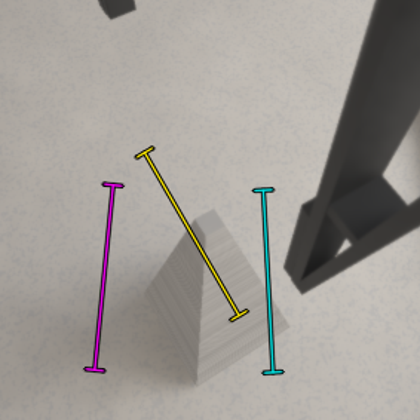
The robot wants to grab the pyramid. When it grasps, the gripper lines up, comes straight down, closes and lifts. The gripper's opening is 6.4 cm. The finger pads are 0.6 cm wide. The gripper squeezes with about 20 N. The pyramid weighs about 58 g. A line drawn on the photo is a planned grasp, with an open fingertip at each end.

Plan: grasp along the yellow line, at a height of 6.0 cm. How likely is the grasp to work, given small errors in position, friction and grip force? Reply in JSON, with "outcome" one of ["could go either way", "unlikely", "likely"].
{"outcome": "likely"}
